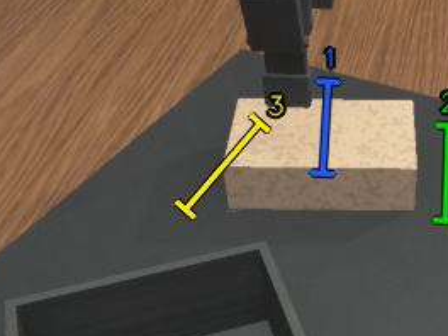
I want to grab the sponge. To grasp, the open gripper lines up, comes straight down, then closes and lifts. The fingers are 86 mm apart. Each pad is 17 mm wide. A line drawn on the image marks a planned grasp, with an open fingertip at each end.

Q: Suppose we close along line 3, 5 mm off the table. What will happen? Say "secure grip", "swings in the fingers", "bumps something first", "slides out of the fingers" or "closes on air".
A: slides out of the fingers
